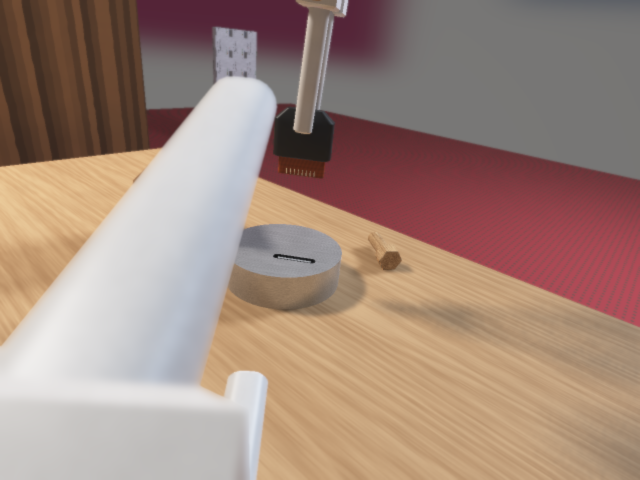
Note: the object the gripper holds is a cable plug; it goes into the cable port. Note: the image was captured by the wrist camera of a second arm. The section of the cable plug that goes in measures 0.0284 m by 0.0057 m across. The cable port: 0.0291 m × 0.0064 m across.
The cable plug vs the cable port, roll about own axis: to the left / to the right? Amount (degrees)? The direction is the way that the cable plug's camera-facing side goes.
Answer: 0°
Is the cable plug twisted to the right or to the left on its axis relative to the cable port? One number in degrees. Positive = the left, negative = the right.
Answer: 0
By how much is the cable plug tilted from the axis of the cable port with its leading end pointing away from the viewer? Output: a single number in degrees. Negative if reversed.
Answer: 0
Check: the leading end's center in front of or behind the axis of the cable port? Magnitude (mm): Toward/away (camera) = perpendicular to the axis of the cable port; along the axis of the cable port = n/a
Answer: 0 mm
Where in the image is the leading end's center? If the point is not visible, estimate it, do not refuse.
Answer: [300, 174]
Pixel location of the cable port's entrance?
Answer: [294, 258]
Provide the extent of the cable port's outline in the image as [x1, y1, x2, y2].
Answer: [273, 253, 315, 263]
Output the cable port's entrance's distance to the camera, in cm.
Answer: 27.4 cm
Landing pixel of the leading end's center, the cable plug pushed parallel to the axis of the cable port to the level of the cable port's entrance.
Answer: [294, 258]
